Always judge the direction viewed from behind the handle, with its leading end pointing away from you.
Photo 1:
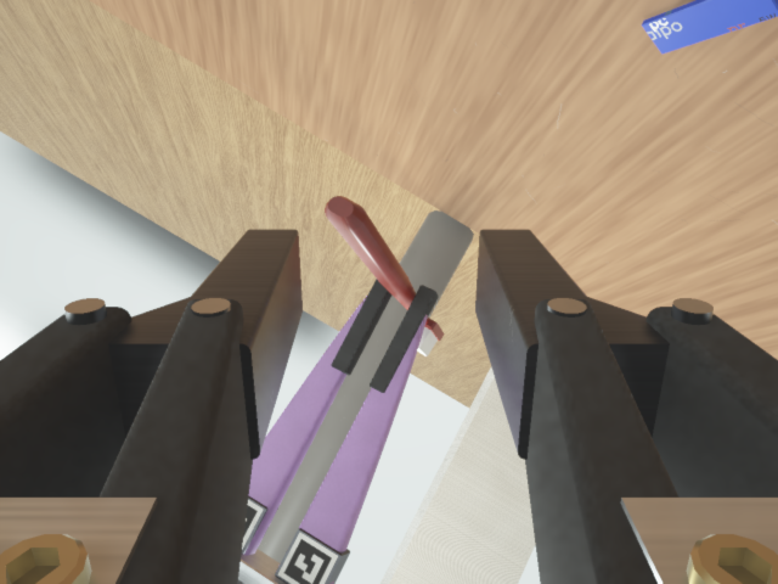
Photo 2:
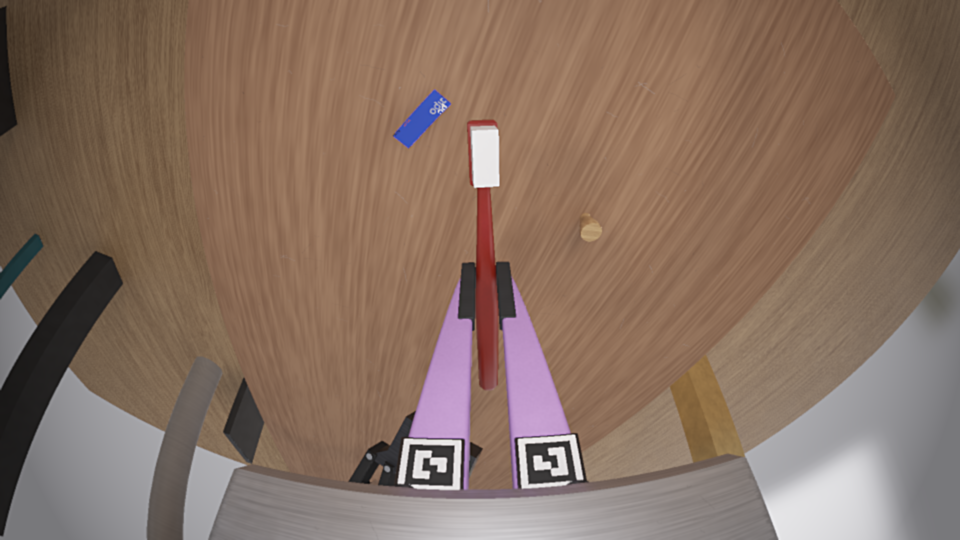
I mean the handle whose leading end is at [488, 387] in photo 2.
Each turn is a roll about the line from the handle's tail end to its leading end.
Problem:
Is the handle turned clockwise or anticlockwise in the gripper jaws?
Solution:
anticlockwise
